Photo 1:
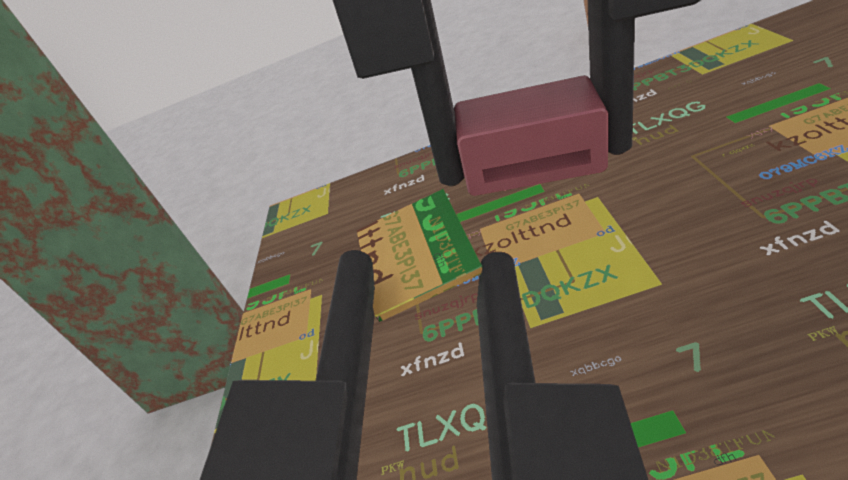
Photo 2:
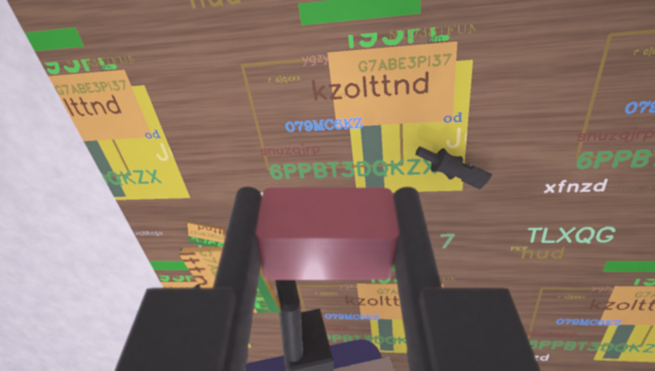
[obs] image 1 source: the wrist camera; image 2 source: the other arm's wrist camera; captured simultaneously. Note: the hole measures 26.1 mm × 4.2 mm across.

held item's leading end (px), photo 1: x=401, y=212
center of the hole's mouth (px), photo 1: x=536, y=166
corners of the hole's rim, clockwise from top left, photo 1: x=482, y=169, x=590, y=148, x=590, y=163, x=484, y=183
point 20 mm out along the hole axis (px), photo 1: x=551, y=219
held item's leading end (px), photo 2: x=213, y=248
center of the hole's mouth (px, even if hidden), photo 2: x=328, y=245
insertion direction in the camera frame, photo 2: [0.00, -0.74, -0.67]
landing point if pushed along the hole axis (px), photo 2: x=210, y=238
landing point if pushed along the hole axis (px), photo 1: x=401, y=200
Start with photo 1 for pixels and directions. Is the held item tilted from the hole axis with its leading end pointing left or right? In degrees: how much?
13° left
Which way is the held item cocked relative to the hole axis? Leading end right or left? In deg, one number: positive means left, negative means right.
13
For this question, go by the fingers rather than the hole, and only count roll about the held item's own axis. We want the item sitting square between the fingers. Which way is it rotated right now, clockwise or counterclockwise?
Right now it's rotated counterclockwise, by 23°.
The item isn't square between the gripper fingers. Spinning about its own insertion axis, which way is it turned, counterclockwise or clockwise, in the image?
counterclockwise
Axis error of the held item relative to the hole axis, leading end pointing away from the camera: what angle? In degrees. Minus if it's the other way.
5
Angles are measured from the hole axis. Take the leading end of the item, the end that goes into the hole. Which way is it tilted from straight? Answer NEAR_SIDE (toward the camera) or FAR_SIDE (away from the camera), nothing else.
FAR_SIDE
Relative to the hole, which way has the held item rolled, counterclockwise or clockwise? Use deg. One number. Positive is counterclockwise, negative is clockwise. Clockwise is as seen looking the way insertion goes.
9
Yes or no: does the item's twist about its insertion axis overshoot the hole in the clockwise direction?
No
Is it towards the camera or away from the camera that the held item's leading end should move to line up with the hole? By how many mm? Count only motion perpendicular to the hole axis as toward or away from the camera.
5.3 mm towards
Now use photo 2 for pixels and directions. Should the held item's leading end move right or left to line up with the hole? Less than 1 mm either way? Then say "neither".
right
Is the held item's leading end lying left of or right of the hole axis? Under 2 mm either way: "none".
left
